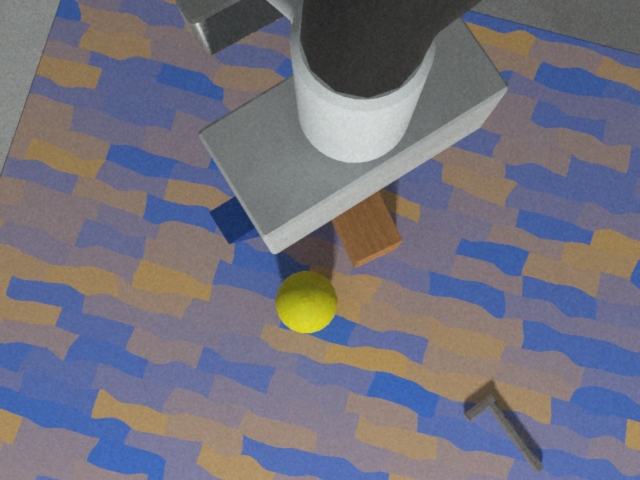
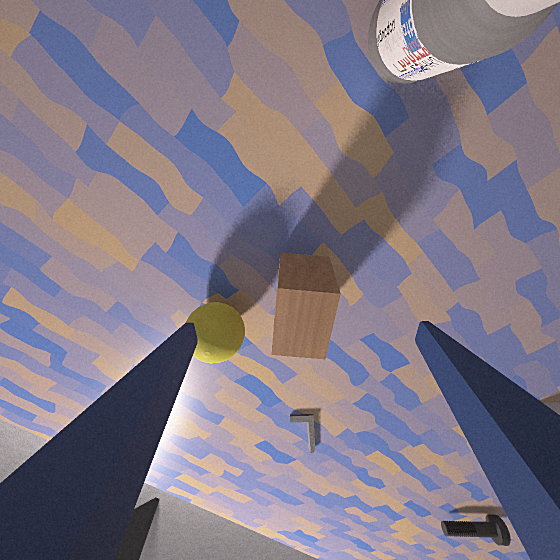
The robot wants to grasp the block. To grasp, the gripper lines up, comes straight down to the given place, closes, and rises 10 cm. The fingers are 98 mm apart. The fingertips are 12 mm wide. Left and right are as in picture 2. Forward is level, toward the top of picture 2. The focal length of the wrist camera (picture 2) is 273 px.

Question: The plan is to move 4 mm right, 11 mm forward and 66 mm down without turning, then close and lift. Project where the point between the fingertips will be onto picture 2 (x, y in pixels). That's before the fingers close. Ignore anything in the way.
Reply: (306, 248)

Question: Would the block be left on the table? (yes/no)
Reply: yes
